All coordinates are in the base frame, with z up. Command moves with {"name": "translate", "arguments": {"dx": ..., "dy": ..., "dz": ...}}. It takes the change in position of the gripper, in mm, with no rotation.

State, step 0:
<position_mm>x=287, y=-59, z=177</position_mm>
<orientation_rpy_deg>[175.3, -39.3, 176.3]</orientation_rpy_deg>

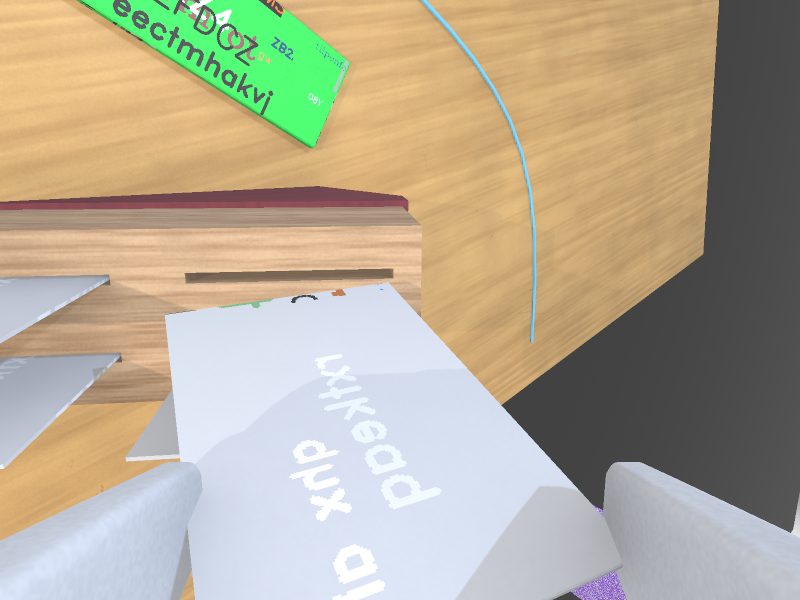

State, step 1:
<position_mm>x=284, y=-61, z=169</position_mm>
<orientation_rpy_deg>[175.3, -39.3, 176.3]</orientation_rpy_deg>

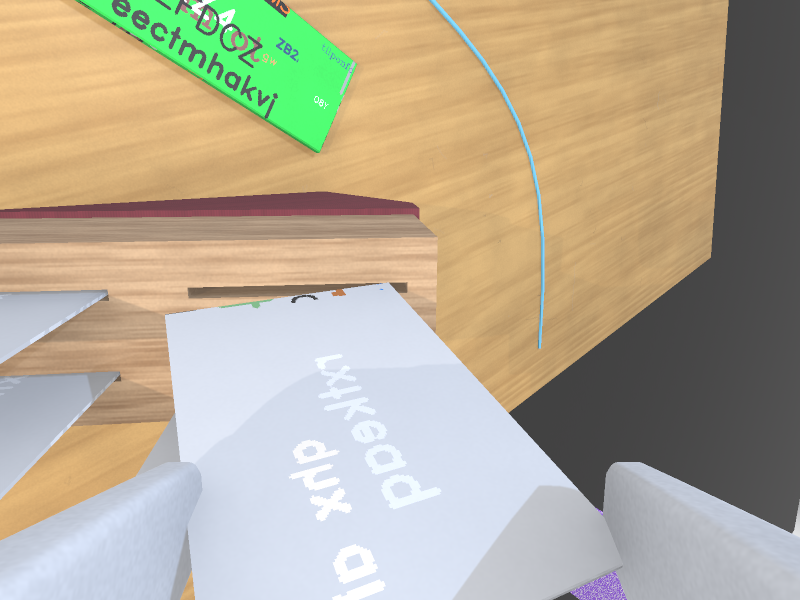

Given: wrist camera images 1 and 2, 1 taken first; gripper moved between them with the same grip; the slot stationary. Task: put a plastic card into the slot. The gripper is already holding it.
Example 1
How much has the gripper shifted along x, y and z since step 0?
x=-3, y=-2, z=-8
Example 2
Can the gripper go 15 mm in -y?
{"name": "translate", "arguments": {"dx": 0, "dy": -15, "dz": 0}}
